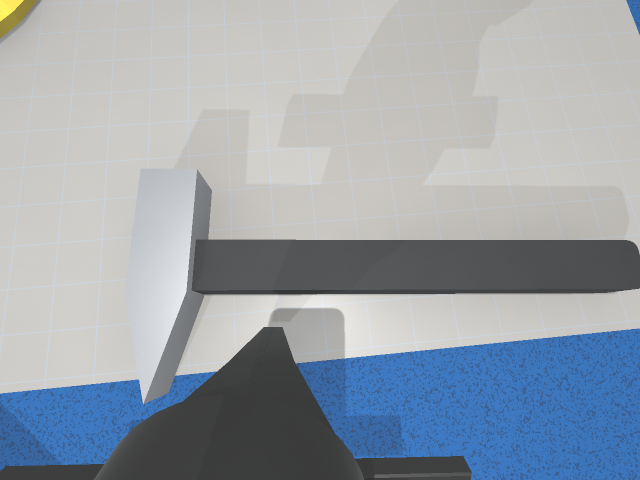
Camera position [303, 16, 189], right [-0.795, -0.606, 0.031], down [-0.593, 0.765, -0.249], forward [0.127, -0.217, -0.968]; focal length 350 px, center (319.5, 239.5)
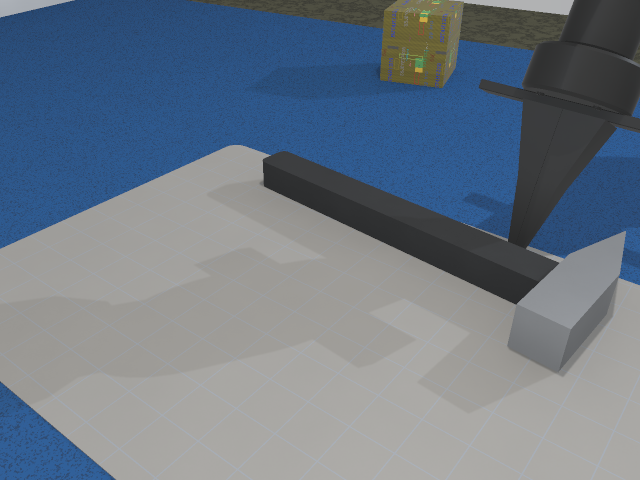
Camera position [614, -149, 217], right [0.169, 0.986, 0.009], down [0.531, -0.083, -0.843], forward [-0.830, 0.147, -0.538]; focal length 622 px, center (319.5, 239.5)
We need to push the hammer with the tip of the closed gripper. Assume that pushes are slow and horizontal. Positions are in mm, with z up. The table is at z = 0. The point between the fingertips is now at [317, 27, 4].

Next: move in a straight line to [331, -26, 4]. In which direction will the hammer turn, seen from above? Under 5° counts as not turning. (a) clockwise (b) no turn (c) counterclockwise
c

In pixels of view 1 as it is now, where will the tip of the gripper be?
[315, 232]

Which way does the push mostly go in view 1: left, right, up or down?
up

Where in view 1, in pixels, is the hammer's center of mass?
[201, 260]

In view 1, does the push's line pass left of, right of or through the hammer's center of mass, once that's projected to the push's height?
Right of it
